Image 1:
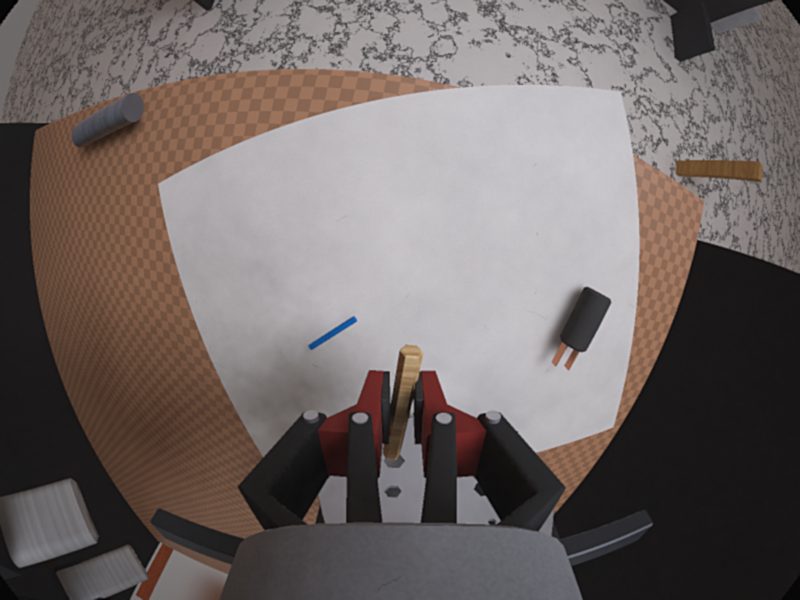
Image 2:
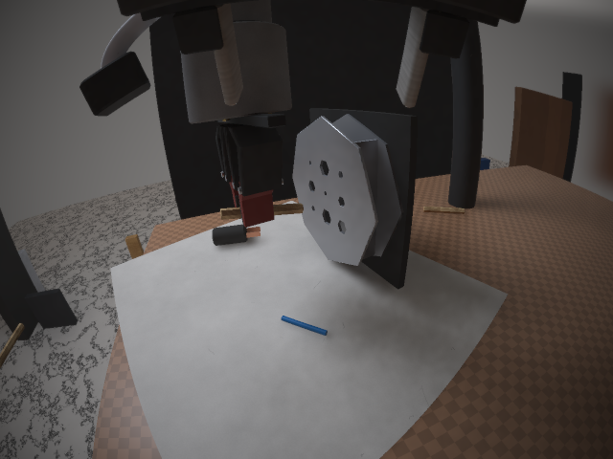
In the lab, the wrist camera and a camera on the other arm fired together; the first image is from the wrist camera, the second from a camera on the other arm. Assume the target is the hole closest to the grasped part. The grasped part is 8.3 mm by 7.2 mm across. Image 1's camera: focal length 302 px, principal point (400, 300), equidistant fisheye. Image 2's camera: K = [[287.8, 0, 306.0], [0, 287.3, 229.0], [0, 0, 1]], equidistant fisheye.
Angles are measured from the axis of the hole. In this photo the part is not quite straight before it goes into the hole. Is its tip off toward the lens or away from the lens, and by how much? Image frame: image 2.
Toward the lens, 4°
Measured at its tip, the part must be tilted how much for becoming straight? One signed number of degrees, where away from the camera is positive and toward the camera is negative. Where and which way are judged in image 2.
+4°
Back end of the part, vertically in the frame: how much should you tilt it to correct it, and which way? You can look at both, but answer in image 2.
10°, down
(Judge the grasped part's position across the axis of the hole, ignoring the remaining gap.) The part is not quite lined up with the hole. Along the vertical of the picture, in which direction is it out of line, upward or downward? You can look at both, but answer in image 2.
Upward
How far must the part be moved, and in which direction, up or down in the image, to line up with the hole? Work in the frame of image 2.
3.3 mm down
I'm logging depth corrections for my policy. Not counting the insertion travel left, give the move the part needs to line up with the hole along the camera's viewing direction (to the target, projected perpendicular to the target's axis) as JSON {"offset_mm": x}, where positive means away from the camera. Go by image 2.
{"offset_mm": 1.6}
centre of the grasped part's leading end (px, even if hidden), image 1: (391, 454)
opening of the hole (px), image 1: (392, 491)
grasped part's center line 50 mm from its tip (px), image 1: (406, 379)
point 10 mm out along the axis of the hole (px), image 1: (392, 481)
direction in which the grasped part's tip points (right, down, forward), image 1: [-0.13, 0.88, 0.45]
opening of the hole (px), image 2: (341, 201)
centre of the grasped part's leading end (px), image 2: (302, 208)
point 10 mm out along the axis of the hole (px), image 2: (331, 204)
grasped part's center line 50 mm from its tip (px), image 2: (238, 212)
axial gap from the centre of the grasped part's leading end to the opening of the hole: 36.9 mm
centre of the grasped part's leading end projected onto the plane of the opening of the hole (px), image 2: (341, 197)
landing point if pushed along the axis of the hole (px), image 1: (392, 496)
